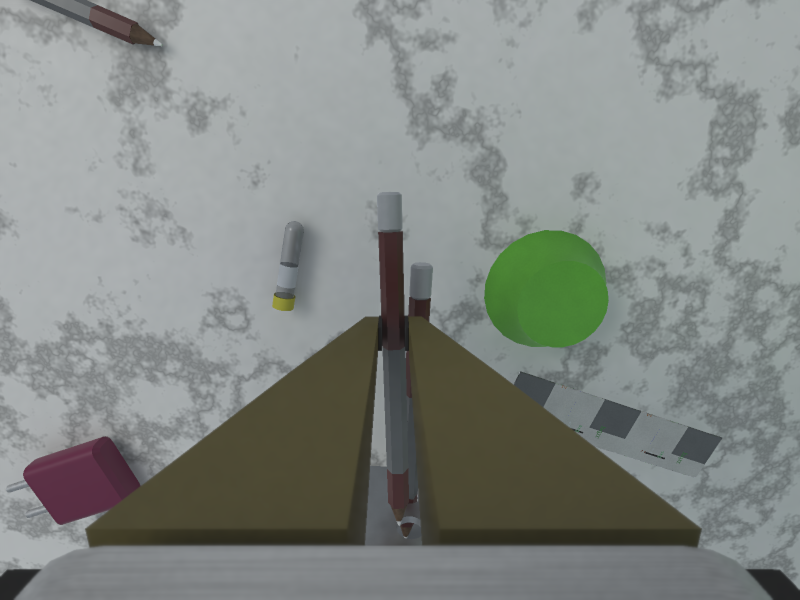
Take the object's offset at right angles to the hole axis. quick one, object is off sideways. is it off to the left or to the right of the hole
to the left

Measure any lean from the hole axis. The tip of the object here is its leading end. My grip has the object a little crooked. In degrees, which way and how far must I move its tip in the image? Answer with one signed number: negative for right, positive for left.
4°

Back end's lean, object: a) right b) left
b

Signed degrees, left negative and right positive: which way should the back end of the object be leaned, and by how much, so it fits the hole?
+4°

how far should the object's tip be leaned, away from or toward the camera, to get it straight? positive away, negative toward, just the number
+4°

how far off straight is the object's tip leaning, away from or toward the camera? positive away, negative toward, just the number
-4°

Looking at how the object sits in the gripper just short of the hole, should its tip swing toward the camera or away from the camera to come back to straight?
Its tip should swing 4° away from the camera.
